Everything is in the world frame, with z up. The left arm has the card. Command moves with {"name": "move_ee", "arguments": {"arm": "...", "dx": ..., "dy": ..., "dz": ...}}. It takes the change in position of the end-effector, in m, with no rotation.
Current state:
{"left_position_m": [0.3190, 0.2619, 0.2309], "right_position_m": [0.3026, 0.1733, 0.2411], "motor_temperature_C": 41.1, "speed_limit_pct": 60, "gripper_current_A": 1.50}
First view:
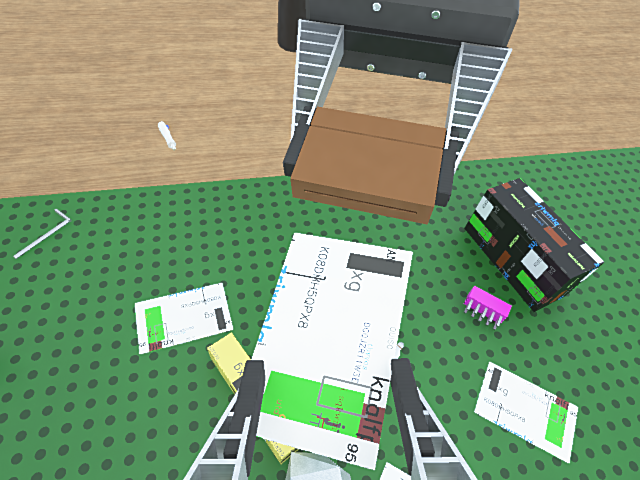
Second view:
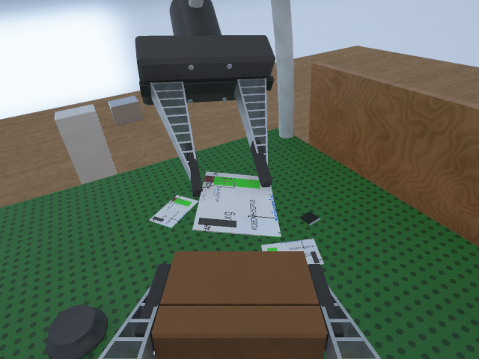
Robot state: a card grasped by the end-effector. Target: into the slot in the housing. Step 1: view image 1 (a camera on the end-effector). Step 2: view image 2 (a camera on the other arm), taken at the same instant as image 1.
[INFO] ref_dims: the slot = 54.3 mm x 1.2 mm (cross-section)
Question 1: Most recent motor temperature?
41.1 C

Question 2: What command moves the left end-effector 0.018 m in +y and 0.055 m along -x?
{"name": "move_ee", "arguments": {"arm": "left", "dx": -0.0550, "dy": 0.0180, "dz": 0.0000}}
